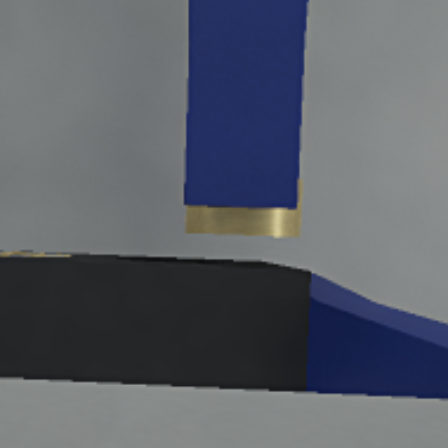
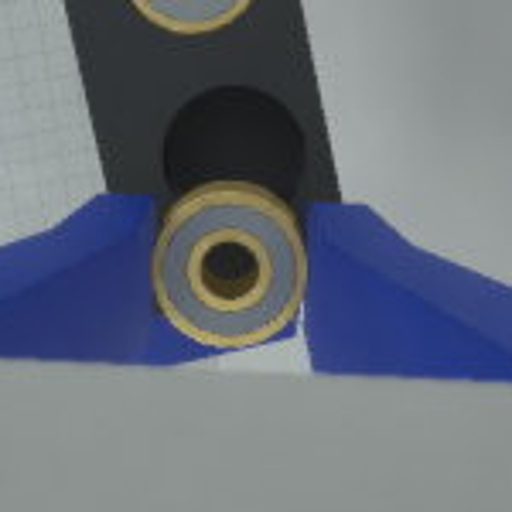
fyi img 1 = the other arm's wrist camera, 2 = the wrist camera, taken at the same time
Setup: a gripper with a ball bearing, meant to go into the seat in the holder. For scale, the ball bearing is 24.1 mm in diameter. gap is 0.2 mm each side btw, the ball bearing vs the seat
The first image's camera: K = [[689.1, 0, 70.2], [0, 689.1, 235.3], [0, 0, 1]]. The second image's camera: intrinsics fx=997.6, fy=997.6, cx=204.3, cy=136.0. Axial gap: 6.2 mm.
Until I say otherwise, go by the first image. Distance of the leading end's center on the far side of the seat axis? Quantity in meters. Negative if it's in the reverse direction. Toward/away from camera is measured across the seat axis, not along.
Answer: -0.0014

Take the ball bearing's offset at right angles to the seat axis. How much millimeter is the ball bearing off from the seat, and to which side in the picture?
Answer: 15.0 mm to the right
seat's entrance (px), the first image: (170, 260)
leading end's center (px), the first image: (241, 235)
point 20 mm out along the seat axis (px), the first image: (174, 169)
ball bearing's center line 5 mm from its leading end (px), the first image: (242, 211)
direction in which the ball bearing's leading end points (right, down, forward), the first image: [-0.04, 1.00, 0.01]
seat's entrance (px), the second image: (234, 157)
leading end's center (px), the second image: (230, 253)
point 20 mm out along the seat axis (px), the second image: (233, 173)
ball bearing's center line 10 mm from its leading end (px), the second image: (229, 267)
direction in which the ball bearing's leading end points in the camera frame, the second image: [0.04, -0.10, 0.99]
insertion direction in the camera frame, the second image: [0.03, -0.10, 0.99]
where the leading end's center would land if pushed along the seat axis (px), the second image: (230, 245)
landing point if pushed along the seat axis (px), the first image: (240, 263)
